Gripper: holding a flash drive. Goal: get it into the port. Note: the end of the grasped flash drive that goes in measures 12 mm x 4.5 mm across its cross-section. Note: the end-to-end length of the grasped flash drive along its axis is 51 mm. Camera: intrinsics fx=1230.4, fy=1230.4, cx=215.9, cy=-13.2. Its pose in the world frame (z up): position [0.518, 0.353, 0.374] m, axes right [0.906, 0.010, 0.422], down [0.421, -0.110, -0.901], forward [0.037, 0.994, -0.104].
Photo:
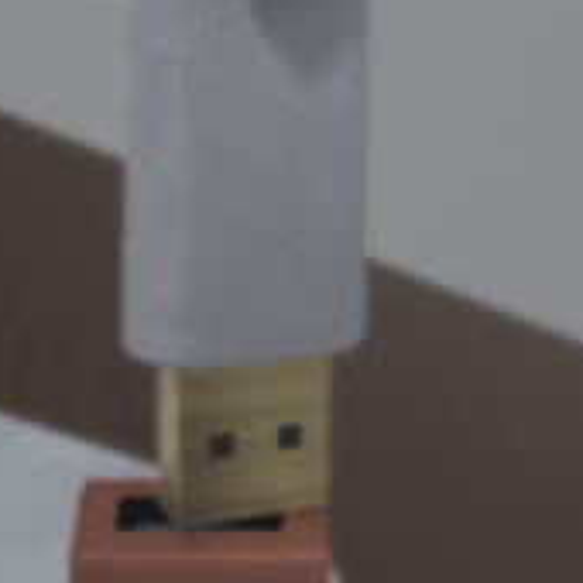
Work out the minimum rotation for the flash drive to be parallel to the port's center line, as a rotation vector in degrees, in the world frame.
[5, -1, 2]
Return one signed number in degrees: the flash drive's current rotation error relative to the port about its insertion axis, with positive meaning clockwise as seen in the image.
-20
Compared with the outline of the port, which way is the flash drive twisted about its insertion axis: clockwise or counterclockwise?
It's twisted counterclockwise.
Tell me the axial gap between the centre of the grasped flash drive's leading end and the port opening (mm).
0.5 mm
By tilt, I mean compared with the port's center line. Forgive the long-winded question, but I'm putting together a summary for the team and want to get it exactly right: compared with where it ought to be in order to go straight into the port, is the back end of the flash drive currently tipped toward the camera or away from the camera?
Away
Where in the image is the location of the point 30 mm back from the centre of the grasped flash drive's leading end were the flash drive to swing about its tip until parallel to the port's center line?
(244, 109)
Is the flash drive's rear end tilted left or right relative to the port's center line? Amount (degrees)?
right, 1°
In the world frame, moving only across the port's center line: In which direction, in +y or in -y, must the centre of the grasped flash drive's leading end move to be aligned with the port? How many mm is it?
-y, 0.1 mm
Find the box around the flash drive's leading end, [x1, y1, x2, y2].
[157, 482, 329, 531]
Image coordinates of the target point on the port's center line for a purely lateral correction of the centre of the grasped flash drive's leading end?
(199, 506)
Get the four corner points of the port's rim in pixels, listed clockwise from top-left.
(118, 496), (281, 495), (285, 530), (113, 531)
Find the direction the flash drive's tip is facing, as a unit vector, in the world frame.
[0.41, -0.09, -0.91]
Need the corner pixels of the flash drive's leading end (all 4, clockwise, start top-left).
(157, 504), (304, 482), (329, 507), (176, 531)
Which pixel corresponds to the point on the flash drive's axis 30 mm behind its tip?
(249, 103)
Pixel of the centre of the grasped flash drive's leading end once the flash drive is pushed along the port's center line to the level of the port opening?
(243, 512)
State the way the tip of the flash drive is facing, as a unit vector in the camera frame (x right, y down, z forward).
[-0.01, 1.00, 0.02]
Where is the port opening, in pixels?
(199, 513)
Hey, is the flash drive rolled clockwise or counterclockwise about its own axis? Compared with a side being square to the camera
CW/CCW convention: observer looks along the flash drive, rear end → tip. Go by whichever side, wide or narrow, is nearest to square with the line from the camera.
counterclockwise
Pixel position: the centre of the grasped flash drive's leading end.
(243, 505)
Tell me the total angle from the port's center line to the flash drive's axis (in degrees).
5°
